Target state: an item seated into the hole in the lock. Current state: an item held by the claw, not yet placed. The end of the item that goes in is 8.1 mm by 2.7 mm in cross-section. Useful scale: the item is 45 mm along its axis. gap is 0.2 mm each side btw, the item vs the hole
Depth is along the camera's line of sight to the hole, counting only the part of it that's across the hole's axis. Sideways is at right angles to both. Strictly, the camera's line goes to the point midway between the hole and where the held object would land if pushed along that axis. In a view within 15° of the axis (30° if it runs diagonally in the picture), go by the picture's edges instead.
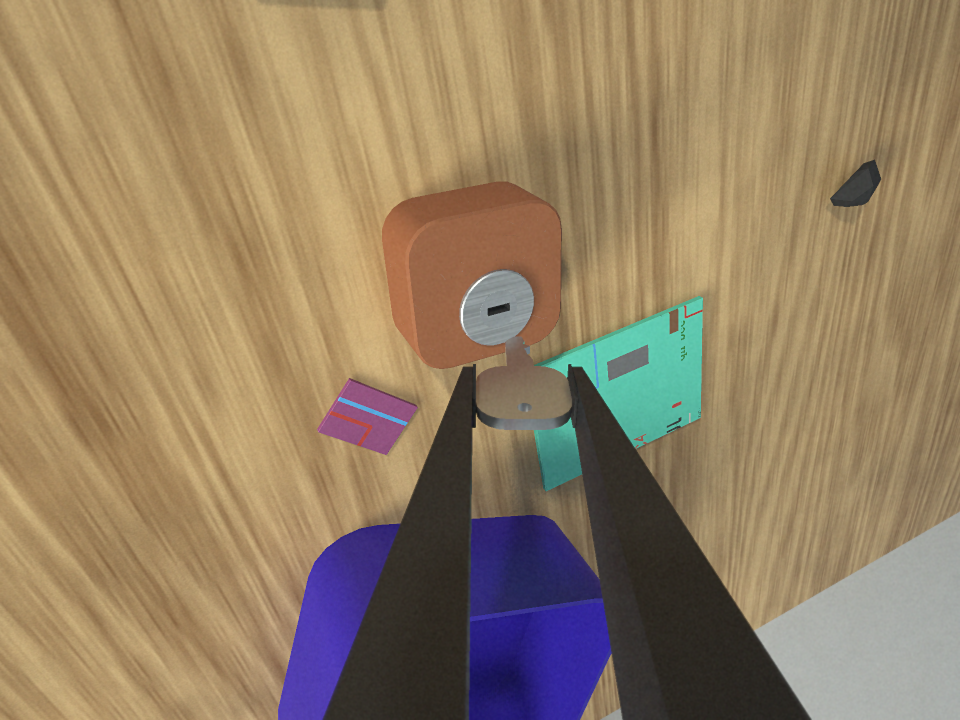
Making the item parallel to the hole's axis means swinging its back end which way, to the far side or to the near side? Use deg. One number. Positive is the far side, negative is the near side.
16

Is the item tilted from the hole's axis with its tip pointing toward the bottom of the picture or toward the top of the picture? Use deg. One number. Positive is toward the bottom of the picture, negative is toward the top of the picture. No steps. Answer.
-19

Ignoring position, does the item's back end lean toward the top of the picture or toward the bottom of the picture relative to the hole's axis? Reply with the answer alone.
down

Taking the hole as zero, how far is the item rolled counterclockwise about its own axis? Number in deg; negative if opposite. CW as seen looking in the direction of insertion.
-3

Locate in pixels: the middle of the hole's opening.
(498, 309)

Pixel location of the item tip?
(517, 340)

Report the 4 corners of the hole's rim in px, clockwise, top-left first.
(487, 308), (509, 302), (509, 310), (487, 316)

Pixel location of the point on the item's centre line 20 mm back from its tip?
(520, 373)

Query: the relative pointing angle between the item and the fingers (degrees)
0

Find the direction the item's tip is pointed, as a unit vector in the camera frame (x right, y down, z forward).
[0.00, -0.52, 0.85]

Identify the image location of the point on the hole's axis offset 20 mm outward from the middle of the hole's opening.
(525, 334)

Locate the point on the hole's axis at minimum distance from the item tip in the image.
(523, 332)

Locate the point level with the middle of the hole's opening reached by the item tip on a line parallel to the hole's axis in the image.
(492, 316)

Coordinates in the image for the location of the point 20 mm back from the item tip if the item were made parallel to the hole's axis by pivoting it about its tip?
(548, 369)

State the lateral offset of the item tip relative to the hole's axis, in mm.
3
